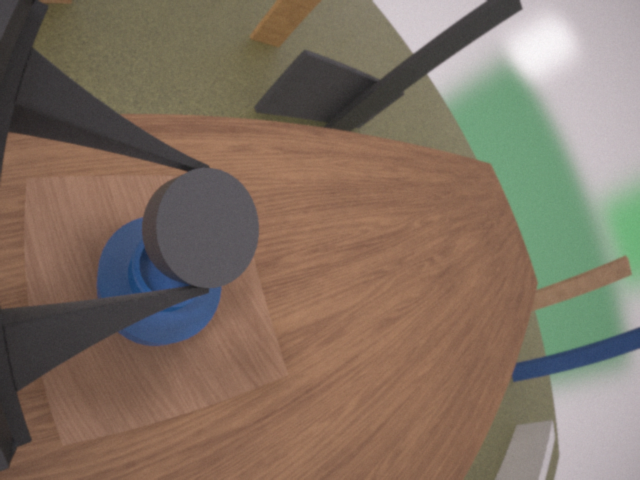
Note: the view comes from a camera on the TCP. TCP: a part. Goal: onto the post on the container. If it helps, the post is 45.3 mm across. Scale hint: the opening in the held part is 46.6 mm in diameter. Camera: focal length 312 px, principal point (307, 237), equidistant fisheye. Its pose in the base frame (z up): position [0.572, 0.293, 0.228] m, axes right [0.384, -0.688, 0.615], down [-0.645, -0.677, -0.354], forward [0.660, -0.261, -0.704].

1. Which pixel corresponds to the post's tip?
(171, 266)
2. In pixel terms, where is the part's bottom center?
(192, 229)
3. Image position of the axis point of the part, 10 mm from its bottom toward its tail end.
(202, 228)
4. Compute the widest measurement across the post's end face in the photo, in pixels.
78
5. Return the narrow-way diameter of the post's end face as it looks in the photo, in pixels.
71
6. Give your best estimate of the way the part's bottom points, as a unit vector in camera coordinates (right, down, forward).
[-0.74, 0.02, 0.67]
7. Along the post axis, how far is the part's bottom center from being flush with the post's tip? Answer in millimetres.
38.8 mm
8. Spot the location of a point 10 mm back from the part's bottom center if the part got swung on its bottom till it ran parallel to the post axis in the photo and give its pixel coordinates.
(199, 220)
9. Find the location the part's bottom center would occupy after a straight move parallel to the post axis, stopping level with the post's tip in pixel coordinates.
(170, 255)
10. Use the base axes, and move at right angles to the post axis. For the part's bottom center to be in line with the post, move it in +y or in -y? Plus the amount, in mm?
4.2 mm -y
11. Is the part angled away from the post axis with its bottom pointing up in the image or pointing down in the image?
up
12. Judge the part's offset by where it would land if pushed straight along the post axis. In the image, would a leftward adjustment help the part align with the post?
No
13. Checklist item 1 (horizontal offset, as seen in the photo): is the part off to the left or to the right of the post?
Left
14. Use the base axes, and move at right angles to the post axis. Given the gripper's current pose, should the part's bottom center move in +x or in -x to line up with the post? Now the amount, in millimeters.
4.4 mm -x
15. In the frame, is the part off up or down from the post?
up
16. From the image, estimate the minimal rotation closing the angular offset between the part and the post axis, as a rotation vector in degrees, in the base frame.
[-19, 8, 0]
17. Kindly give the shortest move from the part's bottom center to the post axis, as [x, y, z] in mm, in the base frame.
[-4.4, -4.2, 0.0]
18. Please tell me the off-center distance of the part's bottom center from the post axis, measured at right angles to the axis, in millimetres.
6.1
